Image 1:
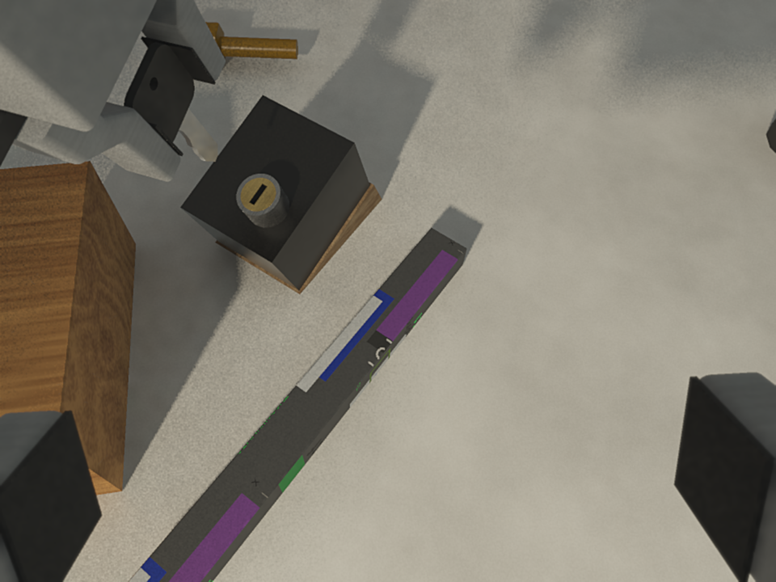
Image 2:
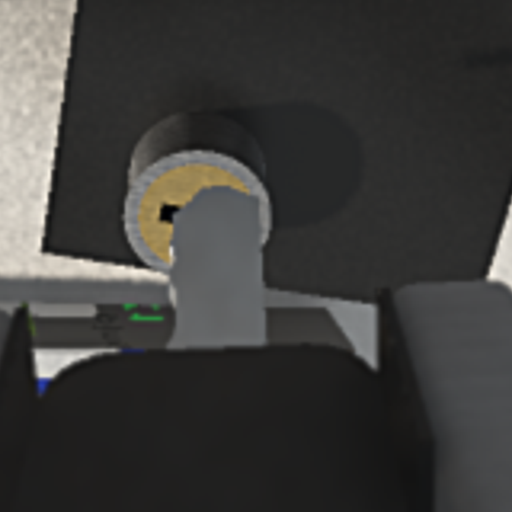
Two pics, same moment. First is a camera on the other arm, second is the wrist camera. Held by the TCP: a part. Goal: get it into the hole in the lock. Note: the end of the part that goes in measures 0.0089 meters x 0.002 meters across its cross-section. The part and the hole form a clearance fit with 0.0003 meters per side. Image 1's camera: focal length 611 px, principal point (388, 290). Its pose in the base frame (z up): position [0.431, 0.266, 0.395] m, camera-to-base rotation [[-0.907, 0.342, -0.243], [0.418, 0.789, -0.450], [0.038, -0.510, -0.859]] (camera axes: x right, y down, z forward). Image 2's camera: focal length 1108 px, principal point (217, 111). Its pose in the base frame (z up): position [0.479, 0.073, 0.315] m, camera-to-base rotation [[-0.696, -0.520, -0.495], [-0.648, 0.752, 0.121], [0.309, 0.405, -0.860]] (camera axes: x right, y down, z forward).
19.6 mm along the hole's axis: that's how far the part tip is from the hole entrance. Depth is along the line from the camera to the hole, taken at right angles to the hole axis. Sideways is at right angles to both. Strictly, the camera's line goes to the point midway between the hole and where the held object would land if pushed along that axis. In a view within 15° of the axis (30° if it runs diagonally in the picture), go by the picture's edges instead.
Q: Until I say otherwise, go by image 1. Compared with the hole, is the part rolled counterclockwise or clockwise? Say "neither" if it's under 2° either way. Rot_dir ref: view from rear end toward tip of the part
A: counterclockwise
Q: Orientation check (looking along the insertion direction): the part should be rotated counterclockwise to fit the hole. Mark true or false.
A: False
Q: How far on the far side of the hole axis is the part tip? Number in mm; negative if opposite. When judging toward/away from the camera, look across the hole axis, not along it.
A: 12.3
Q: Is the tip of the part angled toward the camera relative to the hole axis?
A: no
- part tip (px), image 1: (214, 157)
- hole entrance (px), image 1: (258, 194)
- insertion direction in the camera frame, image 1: [0.13, 0.27, 0.95]
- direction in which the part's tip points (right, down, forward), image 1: [0.12, 0.25, 0.96]
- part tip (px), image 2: (215, 194)
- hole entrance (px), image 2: (197, 218)
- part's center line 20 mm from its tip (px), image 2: (213, 299)
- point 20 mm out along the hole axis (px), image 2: (196, 302)
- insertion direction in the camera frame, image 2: [-0.01, -0.37, 0.93]
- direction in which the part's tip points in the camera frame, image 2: [0.01, -0.39, 0.92]
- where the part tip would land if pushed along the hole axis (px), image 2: (214, 123)
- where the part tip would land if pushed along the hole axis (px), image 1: (233, 180)
